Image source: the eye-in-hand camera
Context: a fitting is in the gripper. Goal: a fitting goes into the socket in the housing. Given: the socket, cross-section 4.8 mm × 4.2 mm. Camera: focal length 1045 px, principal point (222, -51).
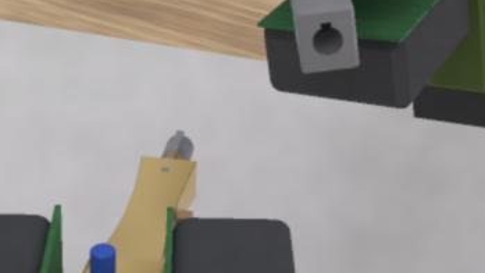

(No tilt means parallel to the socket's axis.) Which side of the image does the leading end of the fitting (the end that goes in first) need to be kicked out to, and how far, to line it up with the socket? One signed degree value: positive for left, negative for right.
8°
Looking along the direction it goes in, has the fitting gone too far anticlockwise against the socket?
No
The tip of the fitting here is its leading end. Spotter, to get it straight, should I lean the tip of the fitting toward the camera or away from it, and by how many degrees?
Toward the camera, 3°
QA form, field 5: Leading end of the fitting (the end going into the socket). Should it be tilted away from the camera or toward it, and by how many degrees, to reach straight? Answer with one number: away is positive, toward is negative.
-3°
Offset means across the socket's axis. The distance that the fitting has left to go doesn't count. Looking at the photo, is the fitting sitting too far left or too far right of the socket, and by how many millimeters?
Too far left, 21 mm
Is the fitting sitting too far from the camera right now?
Yes
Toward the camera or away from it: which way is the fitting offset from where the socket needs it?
Away
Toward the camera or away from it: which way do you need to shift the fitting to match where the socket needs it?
Toward
